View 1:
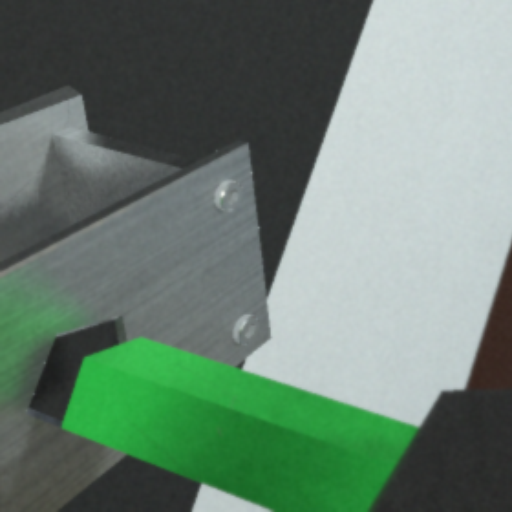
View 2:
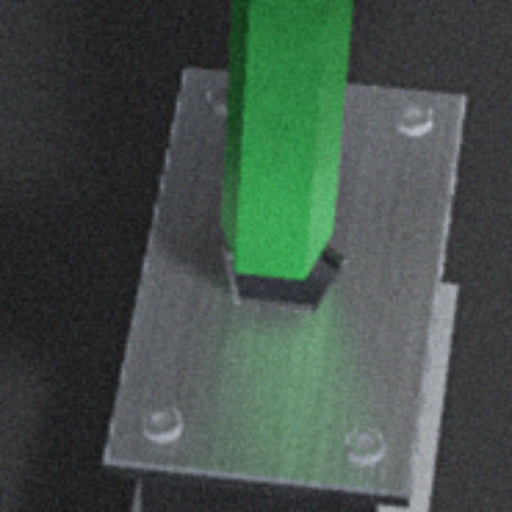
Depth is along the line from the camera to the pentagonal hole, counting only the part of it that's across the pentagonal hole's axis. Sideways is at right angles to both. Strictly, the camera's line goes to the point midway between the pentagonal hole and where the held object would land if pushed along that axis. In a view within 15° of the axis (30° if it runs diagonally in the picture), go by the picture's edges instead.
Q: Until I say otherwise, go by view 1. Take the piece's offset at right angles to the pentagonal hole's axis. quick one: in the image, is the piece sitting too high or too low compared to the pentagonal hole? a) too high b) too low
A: b
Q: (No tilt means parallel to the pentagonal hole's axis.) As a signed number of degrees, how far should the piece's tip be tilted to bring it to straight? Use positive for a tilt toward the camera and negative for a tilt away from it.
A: +2°
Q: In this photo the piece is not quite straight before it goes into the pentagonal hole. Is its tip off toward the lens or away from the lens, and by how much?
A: Away from the lens, 2°
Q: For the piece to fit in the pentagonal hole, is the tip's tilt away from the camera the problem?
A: Yes
